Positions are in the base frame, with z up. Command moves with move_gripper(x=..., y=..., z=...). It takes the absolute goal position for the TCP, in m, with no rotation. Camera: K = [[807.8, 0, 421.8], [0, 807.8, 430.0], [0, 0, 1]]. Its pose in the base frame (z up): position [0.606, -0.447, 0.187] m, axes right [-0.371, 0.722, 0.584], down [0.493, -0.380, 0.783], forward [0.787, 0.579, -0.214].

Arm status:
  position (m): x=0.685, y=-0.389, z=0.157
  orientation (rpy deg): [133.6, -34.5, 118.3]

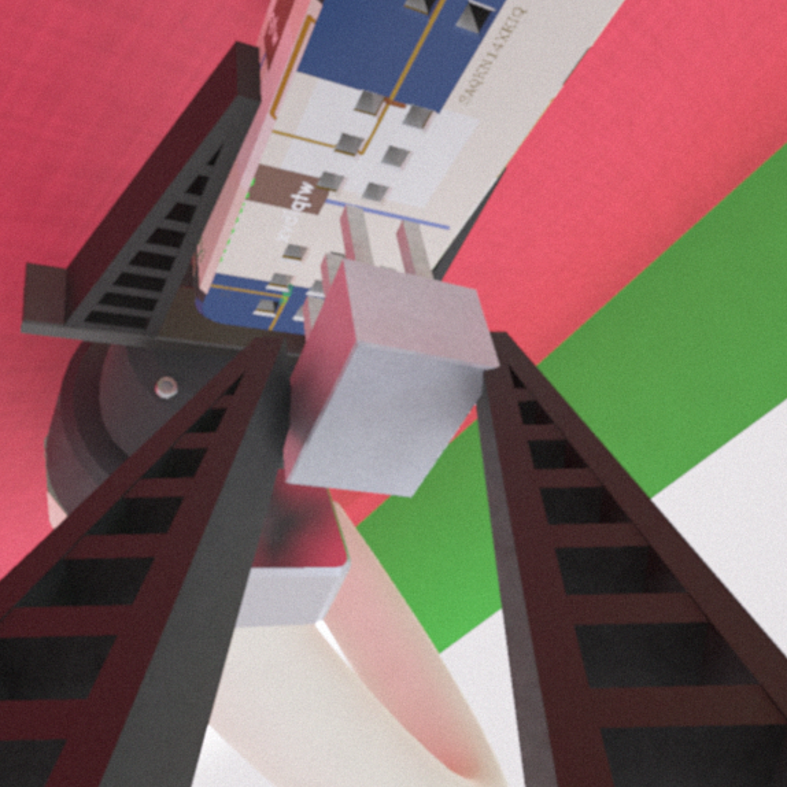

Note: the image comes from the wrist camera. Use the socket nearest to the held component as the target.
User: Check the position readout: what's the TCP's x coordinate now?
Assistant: 0.685

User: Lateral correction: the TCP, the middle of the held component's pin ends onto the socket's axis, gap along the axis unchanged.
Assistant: move_gripper(x=0.686, y=-0.383, z=0.160)
